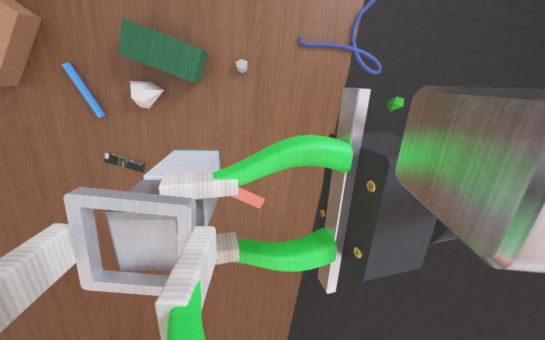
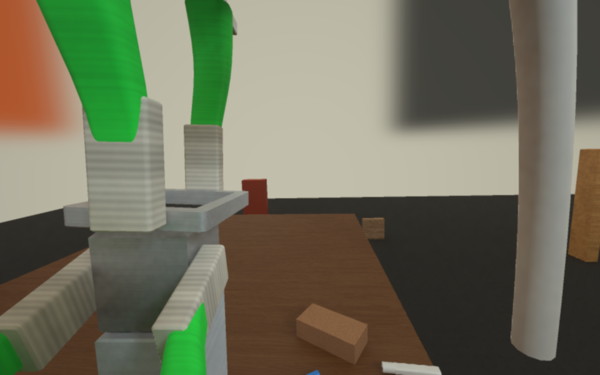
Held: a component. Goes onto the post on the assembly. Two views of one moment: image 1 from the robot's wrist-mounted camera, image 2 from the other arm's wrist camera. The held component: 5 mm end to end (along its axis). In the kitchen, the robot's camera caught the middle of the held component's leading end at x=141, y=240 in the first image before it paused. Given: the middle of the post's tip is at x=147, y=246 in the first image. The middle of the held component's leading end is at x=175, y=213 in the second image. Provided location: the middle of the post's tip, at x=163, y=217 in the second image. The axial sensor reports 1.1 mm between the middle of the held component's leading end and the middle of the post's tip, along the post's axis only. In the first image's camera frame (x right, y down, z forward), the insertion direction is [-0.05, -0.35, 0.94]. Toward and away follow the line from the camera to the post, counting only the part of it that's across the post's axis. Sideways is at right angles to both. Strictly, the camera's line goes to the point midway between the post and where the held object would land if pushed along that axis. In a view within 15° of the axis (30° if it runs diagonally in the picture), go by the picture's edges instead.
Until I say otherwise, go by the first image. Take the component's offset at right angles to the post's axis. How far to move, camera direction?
2 mm away from the camera.
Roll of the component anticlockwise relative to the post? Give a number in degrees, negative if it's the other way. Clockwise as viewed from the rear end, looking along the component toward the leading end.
-5
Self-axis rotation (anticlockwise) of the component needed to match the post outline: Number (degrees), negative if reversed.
5
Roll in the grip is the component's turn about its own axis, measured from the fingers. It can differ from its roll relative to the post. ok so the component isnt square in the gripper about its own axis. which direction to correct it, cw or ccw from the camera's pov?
ccw
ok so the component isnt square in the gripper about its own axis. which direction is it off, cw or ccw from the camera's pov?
cw
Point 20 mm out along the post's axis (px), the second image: x=158, y=152
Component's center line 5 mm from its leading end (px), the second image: x=174, y=197
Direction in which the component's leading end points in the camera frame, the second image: [-0.02, 0.99, 0.10]
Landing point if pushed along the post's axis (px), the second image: x=175, y=216
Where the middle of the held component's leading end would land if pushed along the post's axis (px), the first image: x=142, y=238
